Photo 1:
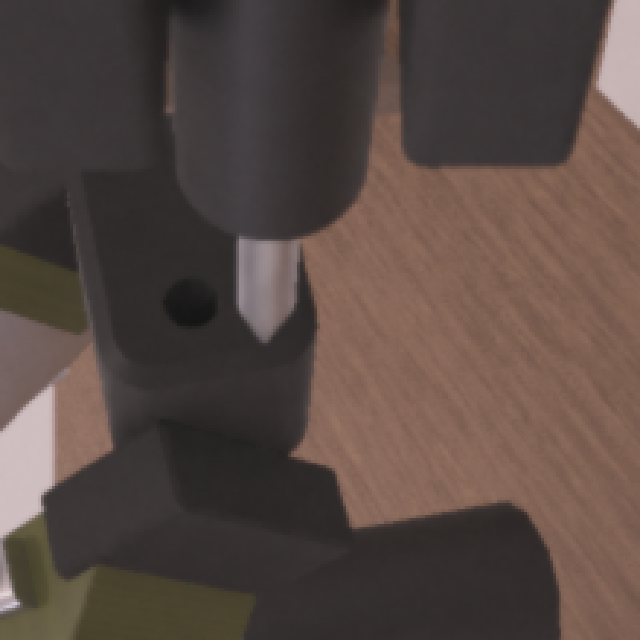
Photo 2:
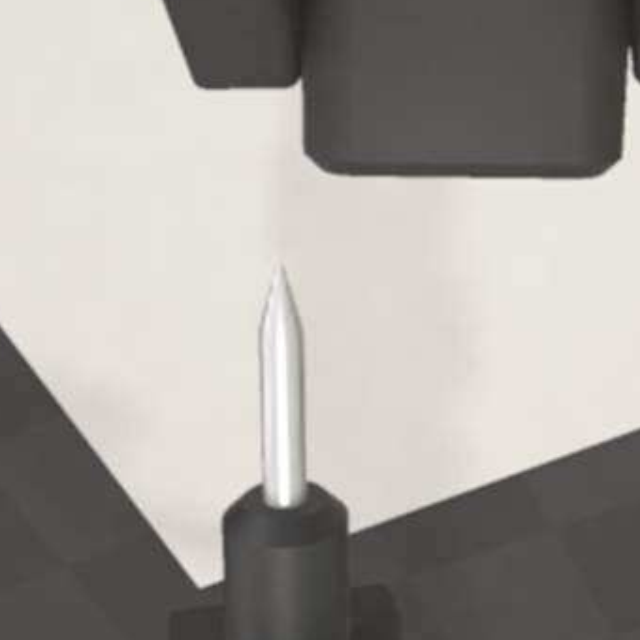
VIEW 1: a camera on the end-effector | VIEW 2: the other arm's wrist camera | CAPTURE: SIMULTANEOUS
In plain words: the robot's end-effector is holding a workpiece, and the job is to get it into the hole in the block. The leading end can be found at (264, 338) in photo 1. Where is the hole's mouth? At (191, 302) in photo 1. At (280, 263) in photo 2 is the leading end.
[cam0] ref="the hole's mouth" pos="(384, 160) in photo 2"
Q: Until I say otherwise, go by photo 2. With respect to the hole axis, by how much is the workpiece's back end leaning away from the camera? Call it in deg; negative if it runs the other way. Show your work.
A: Leading end at (280, 263)
30 mm back along its center line: (286, 551)
If it were straight, that would be at (286, 552)
The difference has a component of 0.5 px farther from the camera
At about 5.07 px/mm, that's 0.5 / 5.07 = 0.1 mm
Its back end leans asin(0.1 / 30) = 0° that way
So: 0
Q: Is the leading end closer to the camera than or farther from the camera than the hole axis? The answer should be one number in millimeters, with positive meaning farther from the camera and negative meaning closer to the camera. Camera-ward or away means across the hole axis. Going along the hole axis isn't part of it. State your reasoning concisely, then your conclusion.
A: Photo 2: leading end at (280, 263), hole at (384, 160)
Photo 1: leading end at (264, 338), hole at (191, 302)
Let g be the gap along the axis, d the offset away from photo 2's camera, and s the offset to the right in photo 2
s ≈ -9.5 mm
In photo 2 it looks 9.6 mm out along the axis: 0.98 g - 0.19 d - 0.01 s = 9.6
In photo 1 it looks 5.6 mm across the axis (right is positive): 1.0 d - 0.07 s = 5.6
Solving: g = 10.7 mm, d = 4.9 mm
So: +4.9
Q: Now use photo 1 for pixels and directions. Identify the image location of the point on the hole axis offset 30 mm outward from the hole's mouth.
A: (182, 102)
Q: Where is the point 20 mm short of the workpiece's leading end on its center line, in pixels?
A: (269, 206)
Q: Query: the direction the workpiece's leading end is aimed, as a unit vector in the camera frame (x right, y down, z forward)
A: [0.01, 0.40, 0.92]
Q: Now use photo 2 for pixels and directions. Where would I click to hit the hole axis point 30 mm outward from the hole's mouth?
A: (383, 473)
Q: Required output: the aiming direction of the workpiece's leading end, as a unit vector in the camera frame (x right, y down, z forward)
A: [0.02, -0.96, -0.28]
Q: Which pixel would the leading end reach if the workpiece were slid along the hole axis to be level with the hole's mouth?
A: (277, 150)
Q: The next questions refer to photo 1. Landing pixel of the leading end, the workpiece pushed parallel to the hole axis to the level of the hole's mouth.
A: (262, 396)
